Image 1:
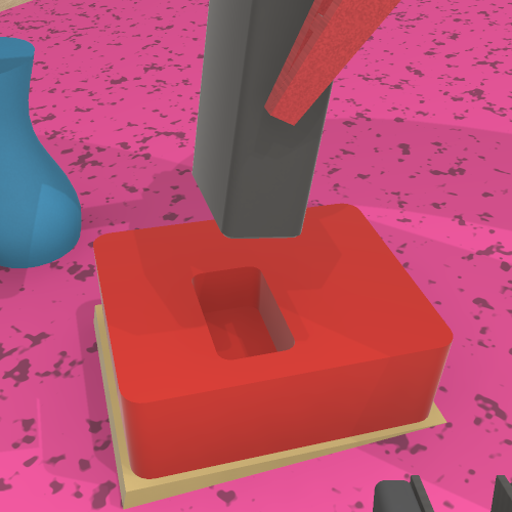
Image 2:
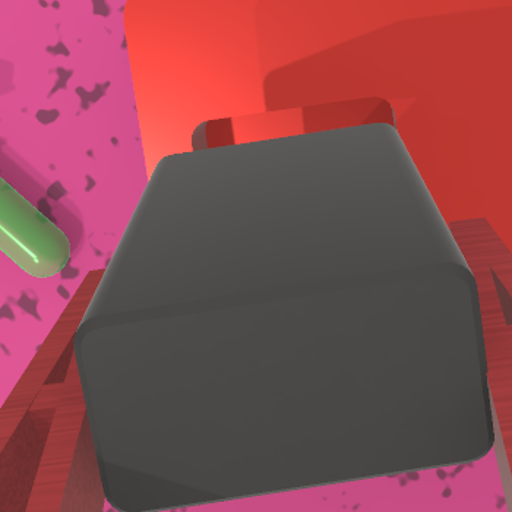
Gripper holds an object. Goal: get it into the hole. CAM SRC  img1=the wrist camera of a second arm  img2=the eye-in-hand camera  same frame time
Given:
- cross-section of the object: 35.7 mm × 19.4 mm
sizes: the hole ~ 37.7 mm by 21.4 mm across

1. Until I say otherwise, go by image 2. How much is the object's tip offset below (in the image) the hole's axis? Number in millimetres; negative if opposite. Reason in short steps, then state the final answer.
Leading end at (284, 200), hole at (298, 166)
Gap along the axis ≈ 34.2 mm
Pushed straight in, it lands at (299, 165)
Its miss has a component of 0.9 px toward the top of the picture
Scale that way ≈ 5.42 px/mm
Offset = 0.9 / 5.42 = 0.2 mm
=> -0.2
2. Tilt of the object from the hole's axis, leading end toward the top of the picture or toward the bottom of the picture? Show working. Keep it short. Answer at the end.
Leading end at (284, 200)
50 mm back along its center line: (287, 366)
If it were straight, that would be at (242, 302)
The difference has a component of 64.7 px toward the bottom of the picture
At about 10.56 px/mm, that's 64.7 / 10.56 = 6.1 mm
Its tail end leans asin(6.1 / 50) = 7° that way, so its leading end points toward the top of the picture
=> up
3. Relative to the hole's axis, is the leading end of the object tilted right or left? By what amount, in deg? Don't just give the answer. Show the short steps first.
Leading end at (284, 200)
50 mm back along its center line: (287, 366)
If it were straight, that would be at (242, 302)
The difference has a component of 44.4 px right
At about 10.69 px/mm, that's 44.4 / 10.69 = 4.2 mm
Its tail end leans asin(4.2 / 50) = 5° that way, so its leading end points left
=> left, 5°
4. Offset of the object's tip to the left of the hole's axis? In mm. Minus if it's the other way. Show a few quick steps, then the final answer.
Leading end at (284, 200), hole at (298, 166)
Gap along the axis ≈ 34.2 mm
Pushed straight in, it lands at (299, 165)
Its miss has a component of 1.4 px right
Scale that way ≈ 5.44 px/mm
Offset = 1.4 / 5.44 = 0.3 mm
=> -0.3
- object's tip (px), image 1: (243, 204)
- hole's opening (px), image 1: (240, 309)
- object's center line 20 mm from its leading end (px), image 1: (254, 125)
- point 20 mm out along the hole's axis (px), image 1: (242, 251)
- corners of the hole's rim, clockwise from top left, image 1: (189, 275), (258, 264), (298, 348), (220, 362)
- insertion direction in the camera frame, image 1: [-0.03, 0.76, 0.65]
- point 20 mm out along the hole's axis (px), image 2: (290, 185)
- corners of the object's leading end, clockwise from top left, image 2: (158, 160), (391, 124), (407, 240), (180, 275)
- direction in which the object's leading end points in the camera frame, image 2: [-0.03, -0.17, 0.98]
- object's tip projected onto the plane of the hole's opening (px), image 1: (240, 308)
